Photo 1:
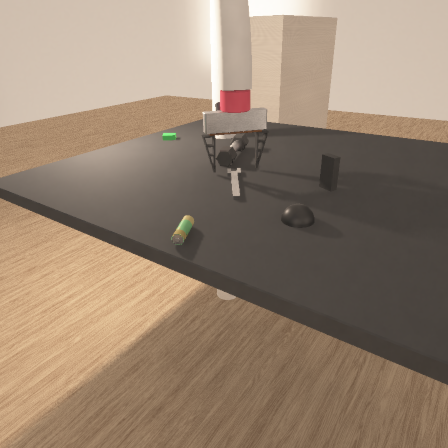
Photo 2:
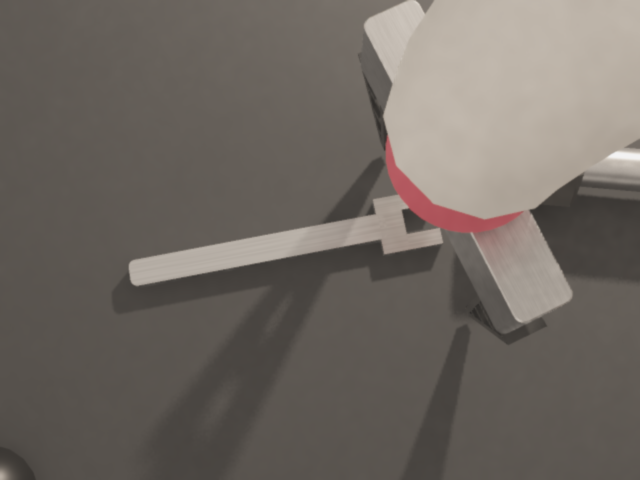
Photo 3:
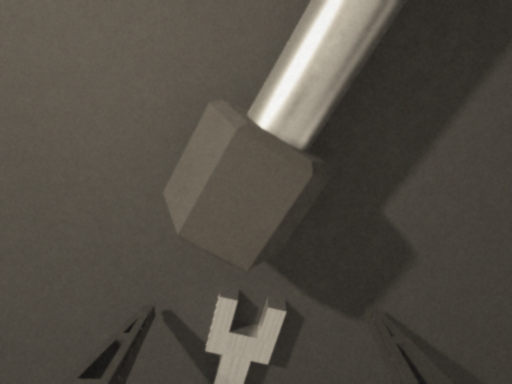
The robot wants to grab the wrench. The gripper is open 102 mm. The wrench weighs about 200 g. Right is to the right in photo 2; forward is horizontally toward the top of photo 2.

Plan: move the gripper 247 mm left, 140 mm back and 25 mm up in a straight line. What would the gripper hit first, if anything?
Nothing
